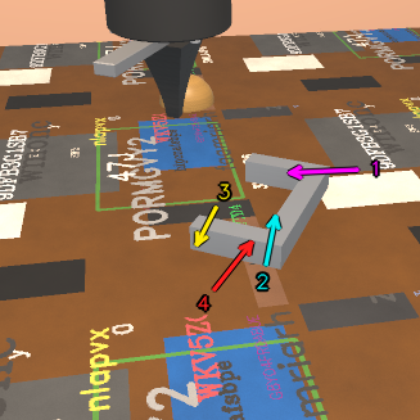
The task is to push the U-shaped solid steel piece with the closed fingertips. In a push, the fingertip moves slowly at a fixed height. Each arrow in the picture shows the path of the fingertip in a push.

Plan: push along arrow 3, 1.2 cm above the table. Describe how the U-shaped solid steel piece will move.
It slides, and turns counterclockwise by about 10° (seen from above).
